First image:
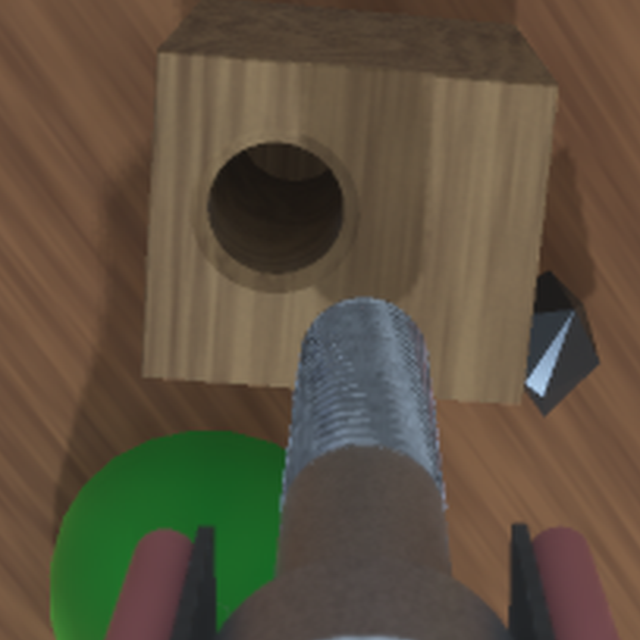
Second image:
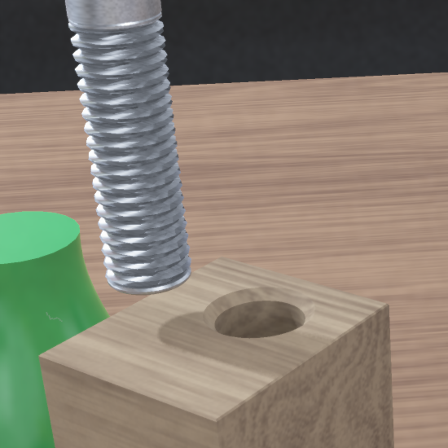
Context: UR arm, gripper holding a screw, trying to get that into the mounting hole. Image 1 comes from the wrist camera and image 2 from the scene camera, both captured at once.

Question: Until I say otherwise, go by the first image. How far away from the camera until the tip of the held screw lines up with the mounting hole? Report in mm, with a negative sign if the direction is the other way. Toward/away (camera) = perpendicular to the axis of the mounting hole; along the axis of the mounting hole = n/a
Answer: -15

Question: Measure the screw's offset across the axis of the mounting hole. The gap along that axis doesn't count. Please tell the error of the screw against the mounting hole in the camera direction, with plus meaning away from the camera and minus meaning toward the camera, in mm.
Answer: +15 mm
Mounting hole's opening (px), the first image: (275, 212)
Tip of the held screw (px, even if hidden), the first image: (363, 355)
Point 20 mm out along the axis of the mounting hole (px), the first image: (266, 253)
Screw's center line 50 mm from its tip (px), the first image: (363, 525)
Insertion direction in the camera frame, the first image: [-0.05, -0.27, 0.96]
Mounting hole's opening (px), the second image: (259, 311)
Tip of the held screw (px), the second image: (149, 277)
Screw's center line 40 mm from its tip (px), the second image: (122, 67)
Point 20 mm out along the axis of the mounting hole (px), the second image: (250, 214)
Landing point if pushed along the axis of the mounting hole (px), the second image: (155, 318)
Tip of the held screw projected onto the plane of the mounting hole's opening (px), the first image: (363, 334)
